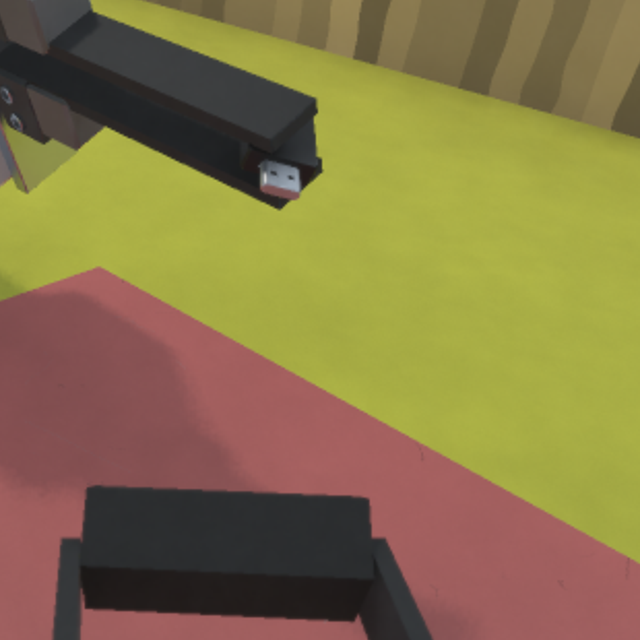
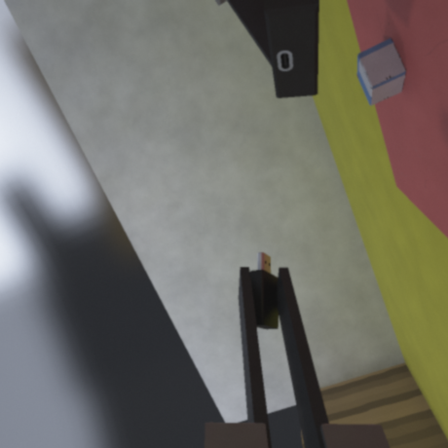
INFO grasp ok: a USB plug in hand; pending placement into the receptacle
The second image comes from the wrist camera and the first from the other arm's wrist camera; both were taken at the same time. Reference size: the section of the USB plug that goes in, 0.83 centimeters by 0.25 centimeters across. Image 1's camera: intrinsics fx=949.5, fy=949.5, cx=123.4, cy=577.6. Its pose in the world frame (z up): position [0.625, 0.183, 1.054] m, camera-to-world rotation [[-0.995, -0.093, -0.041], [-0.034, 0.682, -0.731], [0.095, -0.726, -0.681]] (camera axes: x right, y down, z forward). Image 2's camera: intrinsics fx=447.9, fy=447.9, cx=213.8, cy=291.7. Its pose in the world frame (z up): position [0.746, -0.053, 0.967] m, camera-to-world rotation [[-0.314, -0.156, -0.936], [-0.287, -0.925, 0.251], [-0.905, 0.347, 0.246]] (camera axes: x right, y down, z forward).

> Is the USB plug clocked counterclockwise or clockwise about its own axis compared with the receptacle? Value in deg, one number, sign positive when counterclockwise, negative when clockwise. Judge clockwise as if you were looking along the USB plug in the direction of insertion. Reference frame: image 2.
16

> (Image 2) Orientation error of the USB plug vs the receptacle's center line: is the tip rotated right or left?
left

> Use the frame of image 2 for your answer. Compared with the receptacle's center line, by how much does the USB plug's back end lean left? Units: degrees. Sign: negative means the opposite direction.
-2

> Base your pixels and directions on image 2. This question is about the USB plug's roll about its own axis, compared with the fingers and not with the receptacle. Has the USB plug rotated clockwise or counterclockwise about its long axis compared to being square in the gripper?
counterclockwise

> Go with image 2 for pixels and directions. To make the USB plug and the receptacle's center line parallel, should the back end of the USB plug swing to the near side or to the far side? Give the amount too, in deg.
far side, 1°

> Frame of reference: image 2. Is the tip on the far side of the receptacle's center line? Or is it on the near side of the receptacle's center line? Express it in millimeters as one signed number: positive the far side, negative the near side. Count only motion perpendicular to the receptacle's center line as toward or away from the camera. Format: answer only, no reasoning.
10.2
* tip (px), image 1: [280, 192]
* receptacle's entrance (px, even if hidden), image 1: [222, 502]
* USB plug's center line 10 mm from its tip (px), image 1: [278, 158]
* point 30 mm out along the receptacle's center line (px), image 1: [225, 363]
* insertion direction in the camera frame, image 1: [-0.06, 0.89, -0.45]
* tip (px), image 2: [264, 254]
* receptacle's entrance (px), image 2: [285, 61]
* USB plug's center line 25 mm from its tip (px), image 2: [264, 325]
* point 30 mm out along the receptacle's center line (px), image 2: [282, 140]
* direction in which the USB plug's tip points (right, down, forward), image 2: [0.01, -0.98, 0.18]
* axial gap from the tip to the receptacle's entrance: 67.7 mm
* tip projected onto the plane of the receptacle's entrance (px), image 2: [270, 79]
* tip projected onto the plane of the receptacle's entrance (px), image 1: [284, 485]
